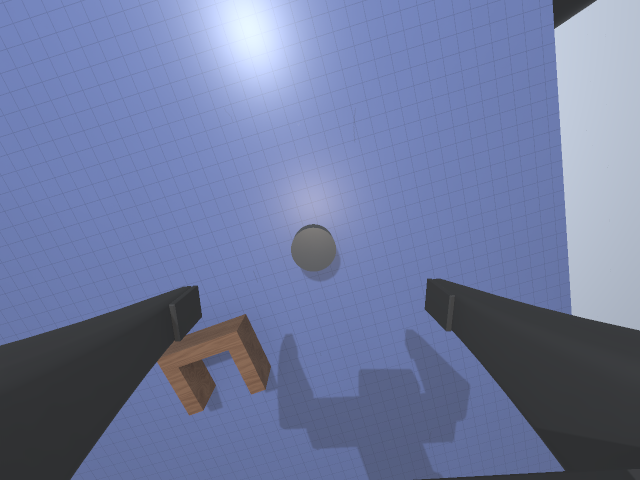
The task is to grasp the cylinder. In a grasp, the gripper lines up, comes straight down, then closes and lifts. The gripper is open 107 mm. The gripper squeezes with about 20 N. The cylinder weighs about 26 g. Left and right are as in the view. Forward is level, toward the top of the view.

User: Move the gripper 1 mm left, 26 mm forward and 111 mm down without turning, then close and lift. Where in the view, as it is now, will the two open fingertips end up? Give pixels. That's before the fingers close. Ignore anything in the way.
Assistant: [253, 218] and [368, 216]

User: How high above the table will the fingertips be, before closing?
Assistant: 8 mm

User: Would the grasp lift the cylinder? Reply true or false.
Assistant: false

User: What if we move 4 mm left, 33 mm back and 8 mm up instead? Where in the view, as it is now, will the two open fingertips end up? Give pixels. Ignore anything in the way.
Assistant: [191, 374] and [418, 365]

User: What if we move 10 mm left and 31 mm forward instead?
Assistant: [168, 235] and [409, 229]

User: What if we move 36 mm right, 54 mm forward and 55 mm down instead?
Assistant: [287, 186] and [445, 183]

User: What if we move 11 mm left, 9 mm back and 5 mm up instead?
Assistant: [172, 324] and [405, 316]

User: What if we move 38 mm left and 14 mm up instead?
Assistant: [88, 318] and [351, 309]

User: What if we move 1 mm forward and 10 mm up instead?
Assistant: [188, 309] and [437, 301]

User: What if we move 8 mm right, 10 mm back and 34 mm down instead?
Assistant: [241, 290] and [410, 284]

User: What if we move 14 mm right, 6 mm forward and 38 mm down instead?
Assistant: [250, 263] and [418, 259]
